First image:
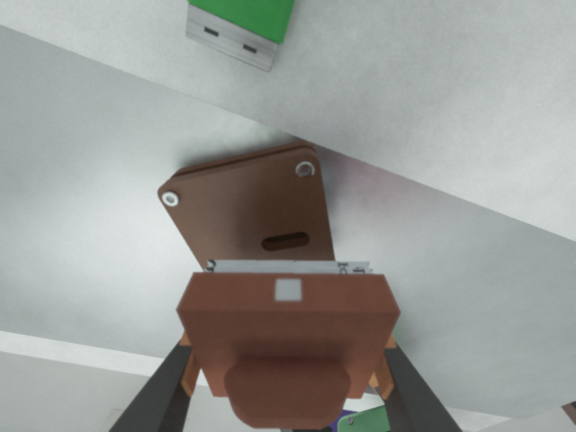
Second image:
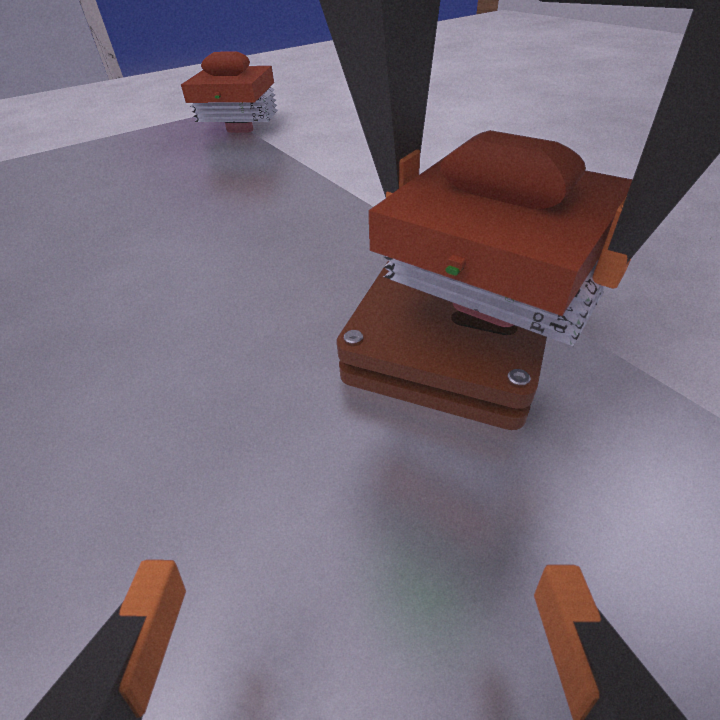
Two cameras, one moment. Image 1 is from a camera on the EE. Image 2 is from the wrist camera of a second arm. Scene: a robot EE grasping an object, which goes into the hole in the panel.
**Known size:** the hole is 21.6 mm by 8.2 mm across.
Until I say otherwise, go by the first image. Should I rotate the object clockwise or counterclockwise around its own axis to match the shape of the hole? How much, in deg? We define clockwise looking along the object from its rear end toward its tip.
counterclockwise, 13°
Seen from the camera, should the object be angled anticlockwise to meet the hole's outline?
Yes
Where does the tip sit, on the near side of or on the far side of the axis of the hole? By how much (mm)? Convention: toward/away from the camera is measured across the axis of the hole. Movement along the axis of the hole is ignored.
far side, 6 mm
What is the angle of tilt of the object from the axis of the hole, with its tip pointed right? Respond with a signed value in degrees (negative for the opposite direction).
0
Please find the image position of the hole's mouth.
(285, 241)
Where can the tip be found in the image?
(288, 266)
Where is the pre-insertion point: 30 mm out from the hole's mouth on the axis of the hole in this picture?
(283, 301)
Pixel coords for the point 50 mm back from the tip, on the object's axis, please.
(286, 423)
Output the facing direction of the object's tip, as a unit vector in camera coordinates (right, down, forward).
[0.01, -0.55, 0.83]
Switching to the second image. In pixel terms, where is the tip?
(484, 311)
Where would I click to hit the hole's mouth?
(483, 322)
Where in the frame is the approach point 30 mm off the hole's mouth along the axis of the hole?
(499, 240)
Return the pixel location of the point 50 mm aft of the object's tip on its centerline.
(516, 141)
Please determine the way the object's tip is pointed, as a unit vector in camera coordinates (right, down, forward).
[0.05, 0.71, 0.70]
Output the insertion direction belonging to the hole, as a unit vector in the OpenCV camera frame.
[0.05, 0.71, 0.70]
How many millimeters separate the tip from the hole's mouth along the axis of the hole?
9 mm
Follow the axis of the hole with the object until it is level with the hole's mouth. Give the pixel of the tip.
(480, 333)
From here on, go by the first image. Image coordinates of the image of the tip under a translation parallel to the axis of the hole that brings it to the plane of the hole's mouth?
(288, 251)
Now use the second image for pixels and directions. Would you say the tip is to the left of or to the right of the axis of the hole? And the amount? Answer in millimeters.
0 mm
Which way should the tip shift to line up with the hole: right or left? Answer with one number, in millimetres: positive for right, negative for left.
0
